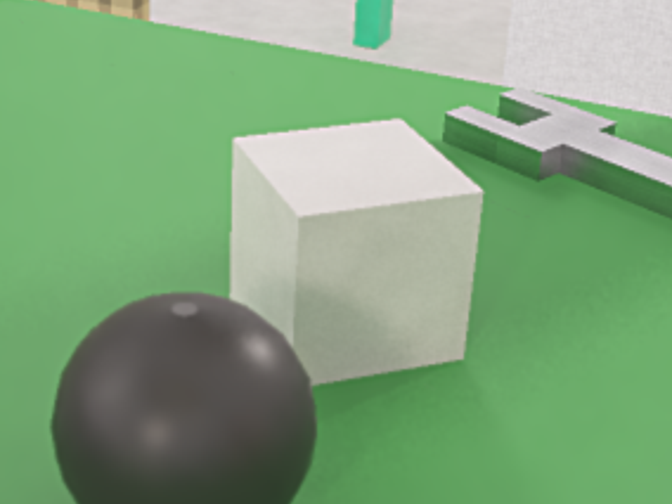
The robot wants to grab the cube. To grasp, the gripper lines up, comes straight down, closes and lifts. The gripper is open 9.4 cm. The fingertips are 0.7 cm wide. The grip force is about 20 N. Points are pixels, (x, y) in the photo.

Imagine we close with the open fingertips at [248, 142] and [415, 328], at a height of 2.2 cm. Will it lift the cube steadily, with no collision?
Yes.
